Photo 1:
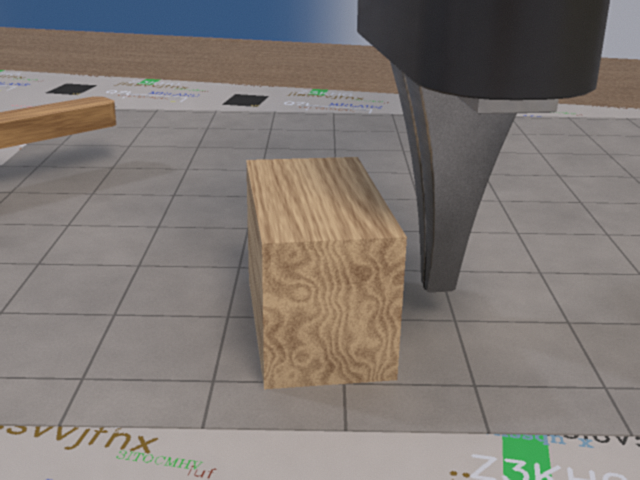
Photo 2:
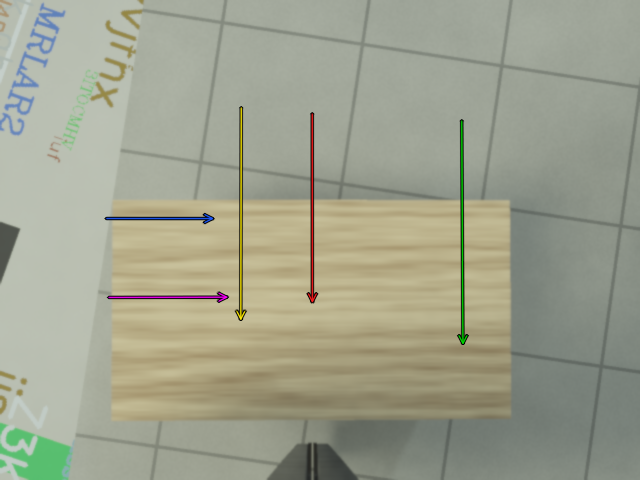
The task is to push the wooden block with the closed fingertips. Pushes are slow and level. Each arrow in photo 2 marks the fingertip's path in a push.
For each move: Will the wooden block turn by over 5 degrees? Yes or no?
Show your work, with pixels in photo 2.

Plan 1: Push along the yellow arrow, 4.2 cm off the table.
Center of mass: (312, 297)
Path: (241, 107) to (240, 319)
Looking along the push, its line passes 1.7 cm right of the center of mass.
Pushing on the right turns it counterclockwise.
Answer: Yes
